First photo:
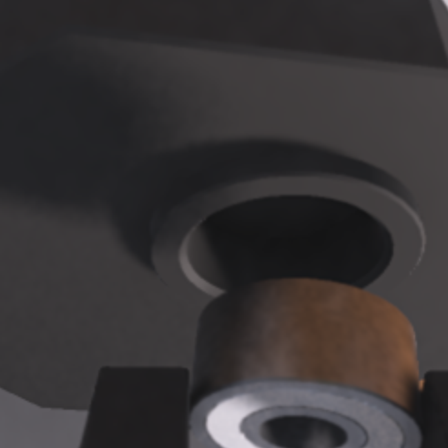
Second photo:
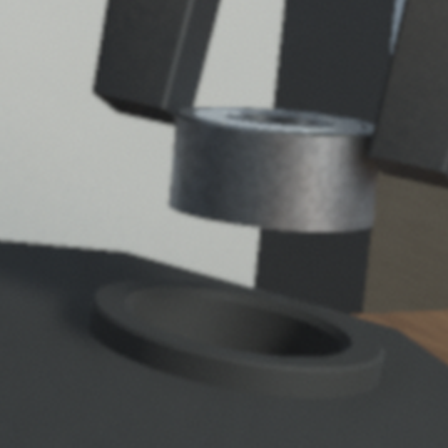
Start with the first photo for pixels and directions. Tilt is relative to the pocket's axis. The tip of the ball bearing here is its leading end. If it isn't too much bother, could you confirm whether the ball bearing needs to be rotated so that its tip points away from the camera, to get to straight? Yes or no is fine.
No
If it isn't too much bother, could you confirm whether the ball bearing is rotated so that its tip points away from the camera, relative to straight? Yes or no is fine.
Yes
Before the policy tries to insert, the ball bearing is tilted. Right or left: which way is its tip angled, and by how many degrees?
Right, 6 degrees
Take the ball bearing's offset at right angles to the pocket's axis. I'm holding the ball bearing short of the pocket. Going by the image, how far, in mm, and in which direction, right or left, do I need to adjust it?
1.3 mm, left
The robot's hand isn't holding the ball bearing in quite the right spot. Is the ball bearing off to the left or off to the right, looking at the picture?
It's off to the right.
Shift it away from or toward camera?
Away
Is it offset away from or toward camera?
Toward
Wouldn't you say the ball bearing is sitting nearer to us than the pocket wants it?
Yes
